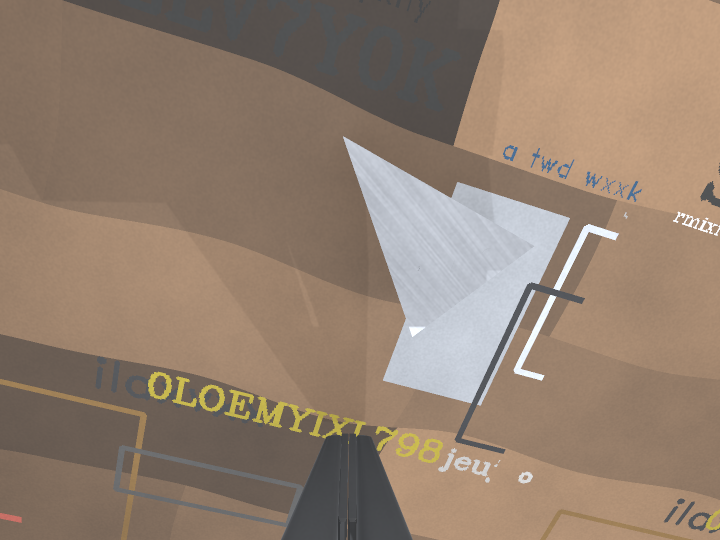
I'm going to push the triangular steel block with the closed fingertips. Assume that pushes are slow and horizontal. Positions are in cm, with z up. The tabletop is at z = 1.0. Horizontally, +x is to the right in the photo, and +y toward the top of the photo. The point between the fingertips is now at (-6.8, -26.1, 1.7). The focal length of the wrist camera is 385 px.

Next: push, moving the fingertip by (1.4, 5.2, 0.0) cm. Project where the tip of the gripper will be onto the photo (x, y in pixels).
(404, 275)

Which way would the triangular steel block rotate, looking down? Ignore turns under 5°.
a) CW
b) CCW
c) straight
b
